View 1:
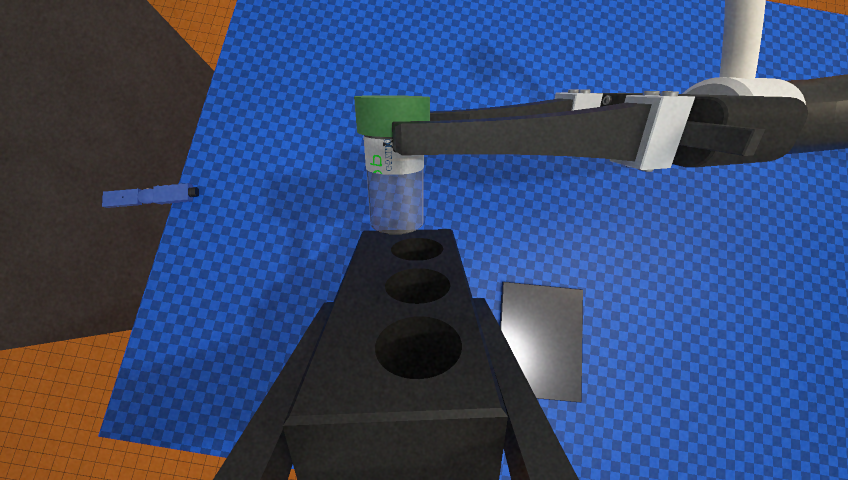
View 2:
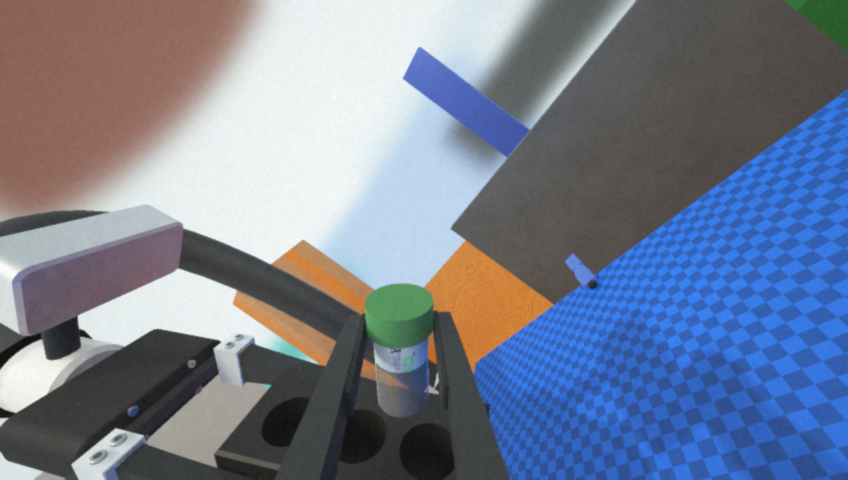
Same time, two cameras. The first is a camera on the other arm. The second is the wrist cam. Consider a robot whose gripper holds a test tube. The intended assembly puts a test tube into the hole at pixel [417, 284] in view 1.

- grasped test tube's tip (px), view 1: (397, 224)
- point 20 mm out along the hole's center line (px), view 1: (416, 241)
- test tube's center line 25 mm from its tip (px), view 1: (395, 170)
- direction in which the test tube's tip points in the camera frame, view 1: [-0.01, 0.90, 0.43]
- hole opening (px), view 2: (358, 434)
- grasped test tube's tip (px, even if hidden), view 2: (403, 396)
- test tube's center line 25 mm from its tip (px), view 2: (401, 354)
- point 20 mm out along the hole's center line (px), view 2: (356, 403)
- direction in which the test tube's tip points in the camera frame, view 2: [0.00, 0.94, 0.34]
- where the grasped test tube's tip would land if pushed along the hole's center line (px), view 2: (402, 426)
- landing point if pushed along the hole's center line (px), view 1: (398, 262)

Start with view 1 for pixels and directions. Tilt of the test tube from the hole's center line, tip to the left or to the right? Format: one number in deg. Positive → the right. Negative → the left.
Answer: -0.5

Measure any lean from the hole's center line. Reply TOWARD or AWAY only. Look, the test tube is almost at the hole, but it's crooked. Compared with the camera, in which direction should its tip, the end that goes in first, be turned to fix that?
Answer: TOWARD

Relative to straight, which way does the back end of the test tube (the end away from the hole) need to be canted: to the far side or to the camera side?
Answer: Far side

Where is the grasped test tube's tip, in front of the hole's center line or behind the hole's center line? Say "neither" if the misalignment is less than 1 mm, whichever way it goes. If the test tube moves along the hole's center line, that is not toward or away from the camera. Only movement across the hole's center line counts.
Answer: behind

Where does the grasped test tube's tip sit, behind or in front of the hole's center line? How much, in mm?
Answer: 20.5 mm behind
